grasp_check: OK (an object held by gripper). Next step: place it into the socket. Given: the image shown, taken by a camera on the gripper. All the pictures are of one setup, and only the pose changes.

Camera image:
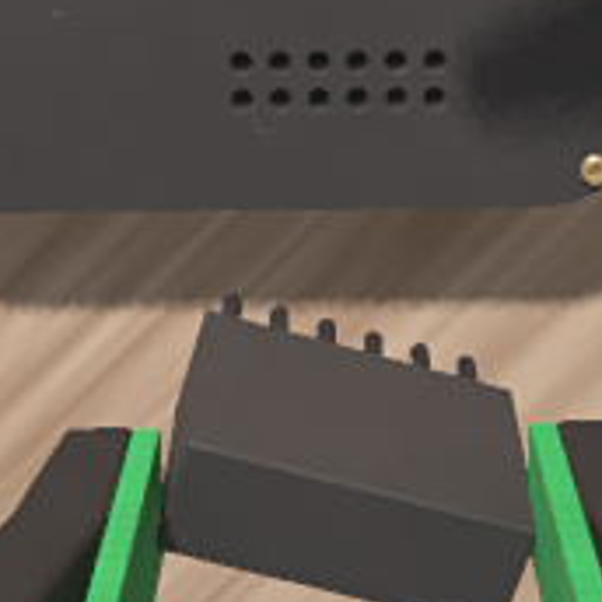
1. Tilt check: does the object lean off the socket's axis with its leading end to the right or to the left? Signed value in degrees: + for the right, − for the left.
0
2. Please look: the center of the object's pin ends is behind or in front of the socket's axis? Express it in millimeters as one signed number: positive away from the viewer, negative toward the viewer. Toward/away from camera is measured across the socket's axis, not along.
13.9
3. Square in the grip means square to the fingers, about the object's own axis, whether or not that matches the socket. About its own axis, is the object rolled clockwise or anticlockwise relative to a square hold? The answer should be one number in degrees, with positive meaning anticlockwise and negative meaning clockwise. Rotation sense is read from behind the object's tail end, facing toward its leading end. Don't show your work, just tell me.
-18
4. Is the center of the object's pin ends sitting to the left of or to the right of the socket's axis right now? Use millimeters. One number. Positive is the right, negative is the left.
0.2

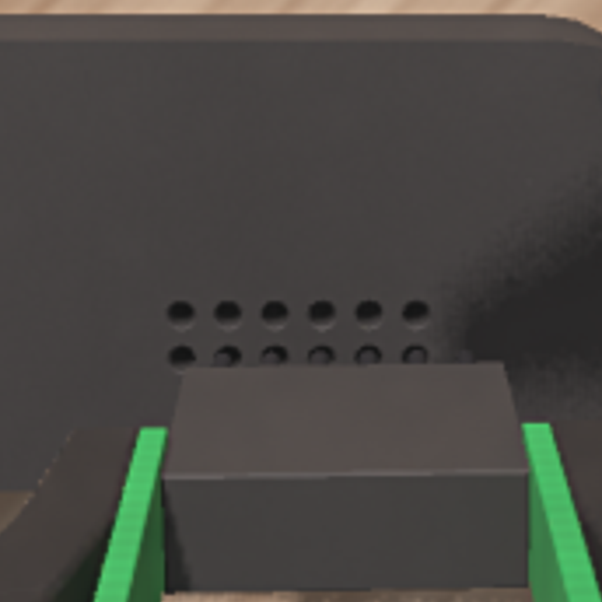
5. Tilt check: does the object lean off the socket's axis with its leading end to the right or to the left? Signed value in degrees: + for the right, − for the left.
0
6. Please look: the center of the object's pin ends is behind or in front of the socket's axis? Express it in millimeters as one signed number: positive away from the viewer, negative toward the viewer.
2.5
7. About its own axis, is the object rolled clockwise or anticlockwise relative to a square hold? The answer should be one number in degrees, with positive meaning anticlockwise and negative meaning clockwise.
0
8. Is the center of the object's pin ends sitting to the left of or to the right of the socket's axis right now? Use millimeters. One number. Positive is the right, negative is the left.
5.0

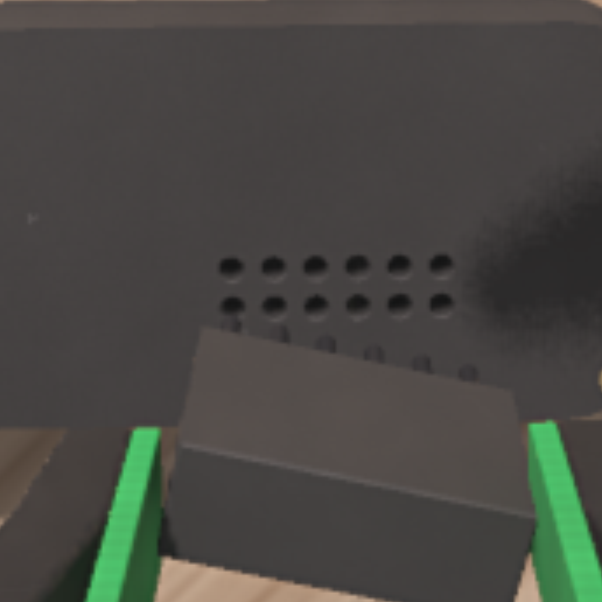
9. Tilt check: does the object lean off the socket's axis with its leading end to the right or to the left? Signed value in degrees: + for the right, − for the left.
0
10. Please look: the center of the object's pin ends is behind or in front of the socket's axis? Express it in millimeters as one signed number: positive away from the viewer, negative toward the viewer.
-1.9
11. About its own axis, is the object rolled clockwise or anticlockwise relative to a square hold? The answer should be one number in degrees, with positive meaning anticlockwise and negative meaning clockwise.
-14
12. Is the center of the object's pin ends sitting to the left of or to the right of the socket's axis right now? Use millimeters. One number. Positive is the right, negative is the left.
0.8

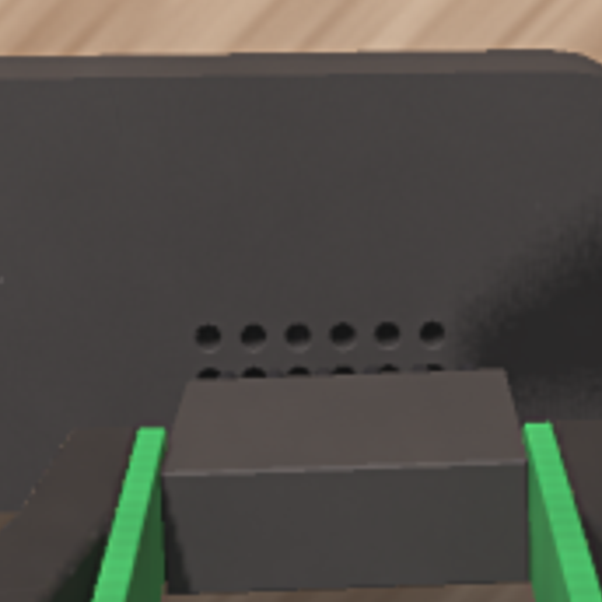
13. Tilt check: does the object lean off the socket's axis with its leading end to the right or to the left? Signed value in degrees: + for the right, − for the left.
1
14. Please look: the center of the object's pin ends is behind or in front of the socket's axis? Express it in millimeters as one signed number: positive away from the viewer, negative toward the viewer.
-0.6
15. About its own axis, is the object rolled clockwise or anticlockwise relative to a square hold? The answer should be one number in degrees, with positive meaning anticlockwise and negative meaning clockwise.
2
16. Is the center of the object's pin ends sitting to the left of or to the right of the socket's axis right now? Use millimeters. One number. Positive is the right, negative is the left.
3.1

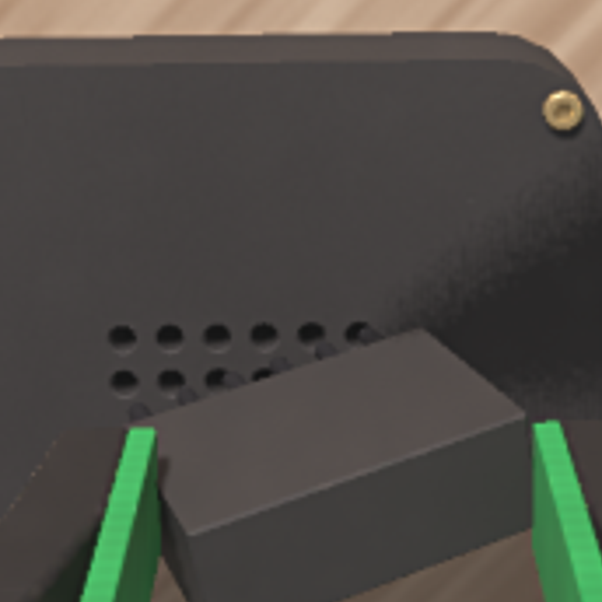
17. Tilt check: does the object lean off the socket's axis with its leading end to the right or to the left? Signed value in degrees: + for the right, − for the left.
-20
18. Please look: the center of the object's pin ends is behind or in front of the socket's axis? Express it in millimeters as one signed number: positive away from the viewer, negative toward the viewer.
0.9
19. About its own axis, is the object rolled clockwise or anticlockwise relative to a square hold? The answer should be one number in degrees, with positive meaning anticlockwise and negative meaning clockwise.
10
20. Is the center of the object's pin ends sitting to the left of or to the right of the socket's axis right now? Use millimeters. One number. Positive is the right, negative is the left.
2.4

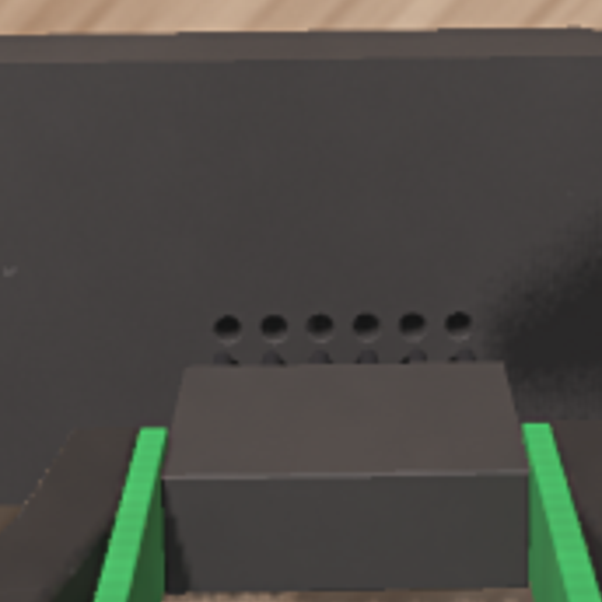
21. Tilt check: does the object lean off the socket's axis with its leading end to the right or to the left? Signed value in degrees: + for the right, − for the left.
0
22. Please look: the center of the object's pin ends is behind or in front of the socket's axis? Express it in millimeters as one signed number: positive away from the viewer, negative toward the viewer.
0.0
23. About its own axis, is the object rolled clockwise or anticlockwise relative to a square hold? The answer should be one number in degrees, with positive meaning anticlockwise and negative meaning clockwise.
0
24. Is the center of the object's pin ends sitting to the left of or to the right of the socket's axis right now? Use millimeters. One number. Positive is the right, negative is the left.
0.0

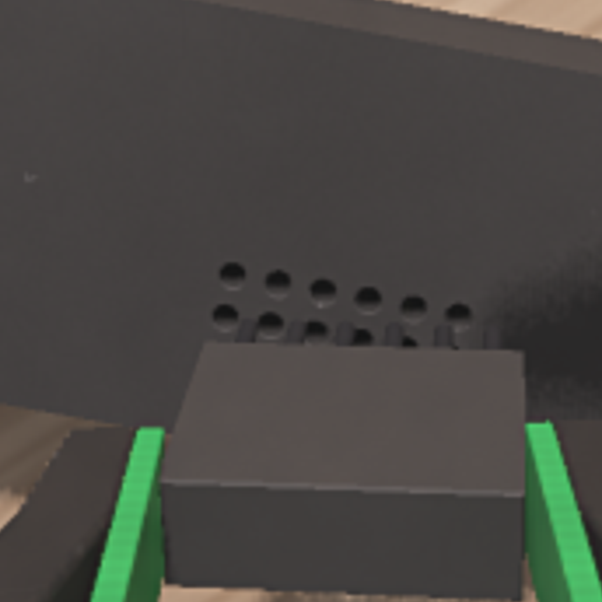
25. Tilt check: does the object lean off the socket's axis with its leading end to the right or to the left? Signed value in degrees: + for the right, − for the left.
3
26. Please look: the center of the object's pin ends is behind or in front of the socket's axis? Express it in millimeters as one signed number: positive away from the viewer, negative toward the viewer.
-1.3
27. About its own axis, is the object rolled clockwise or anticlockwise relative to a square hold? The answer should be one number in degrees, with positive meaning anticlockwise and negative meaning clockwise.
0
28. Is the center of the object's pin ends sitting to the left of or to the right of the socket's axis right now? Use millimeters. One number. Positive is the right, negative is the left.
3.4

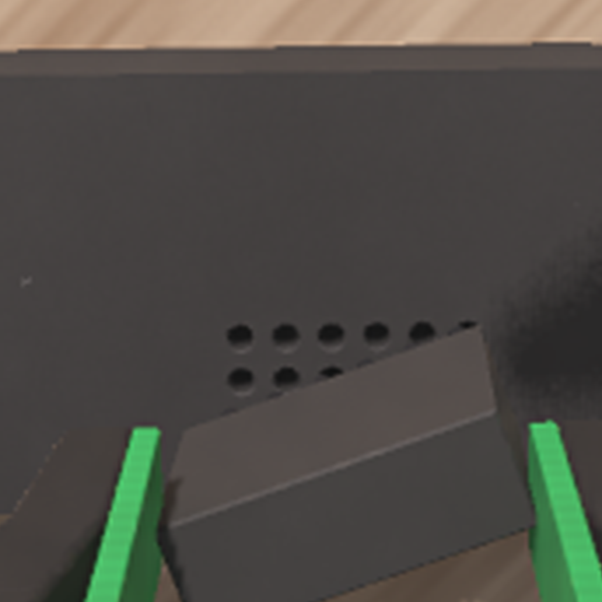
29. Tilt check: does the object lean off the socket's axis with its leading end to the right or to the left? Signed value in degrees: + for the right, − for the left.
2
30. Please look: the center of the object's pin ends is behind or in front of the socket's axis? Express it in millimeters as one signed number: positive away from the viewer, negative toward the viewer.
0.1
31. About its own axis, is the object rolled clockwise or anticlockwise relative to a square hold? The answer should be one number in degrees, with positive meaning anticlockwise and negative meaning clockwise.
20
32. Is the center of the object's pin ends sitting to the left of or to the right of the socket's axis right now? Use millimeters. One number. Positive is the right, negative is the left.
-0.3
